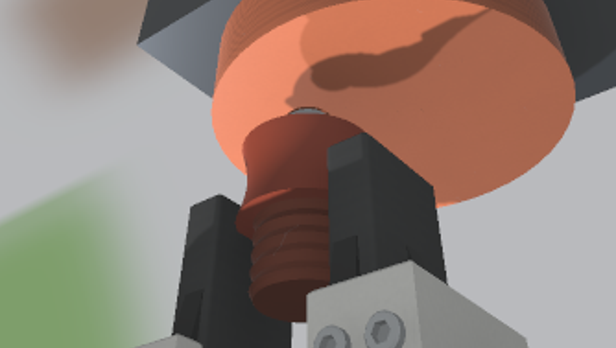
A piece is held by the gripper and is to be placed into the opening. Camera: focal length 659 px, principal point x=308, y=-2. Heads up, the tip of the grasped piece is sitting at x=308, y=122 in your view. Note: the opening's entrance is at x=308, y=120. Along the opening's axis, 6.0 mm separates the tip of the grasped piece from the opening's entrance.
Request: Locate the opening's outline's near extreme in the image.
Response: x=308, y=106
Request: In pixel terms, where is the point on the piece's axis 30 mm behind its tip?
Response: x=307, y=262
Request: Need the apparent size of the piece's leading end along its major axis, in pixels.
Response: 45 px
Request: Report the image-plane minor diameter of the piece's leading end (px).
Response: 27 px
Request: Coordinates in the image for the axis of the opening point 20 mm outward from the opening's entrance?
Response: x=308, y=202
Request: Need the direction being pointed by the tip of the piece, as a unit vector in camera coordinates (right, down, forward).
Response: [0.01, -0.69, 0.72]
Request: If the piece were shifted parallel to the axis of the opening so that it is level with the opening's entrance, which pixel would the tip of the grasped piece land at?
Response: x=308, y=99
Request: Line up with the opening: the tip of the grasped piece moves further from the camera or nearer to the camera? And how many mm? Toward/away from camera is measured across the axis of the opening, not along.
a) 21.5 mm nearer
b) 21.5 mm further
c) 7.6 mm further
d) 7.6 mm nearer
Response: c
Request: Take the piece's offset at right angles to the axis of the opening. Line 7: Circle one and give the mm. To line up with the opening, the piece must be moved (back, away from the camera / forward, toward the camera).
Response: Back, away from the camera, 7.6 mm
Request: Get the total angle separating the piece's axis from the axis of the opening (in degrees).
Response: 0°
